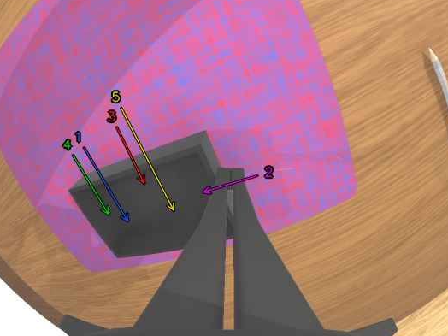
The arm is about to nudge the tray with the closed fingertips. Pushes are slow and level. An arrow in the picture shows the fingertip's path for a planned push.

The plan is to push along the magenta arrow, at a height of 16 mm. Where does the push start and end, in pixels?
From [257, 175] to [203, 192]

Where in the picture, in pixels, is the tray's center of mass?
[154, 202]

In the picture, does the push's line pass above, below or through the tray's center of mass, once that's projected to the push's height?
Through it

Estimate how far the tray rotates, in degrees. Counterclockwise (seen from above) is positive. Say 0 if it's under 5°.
0
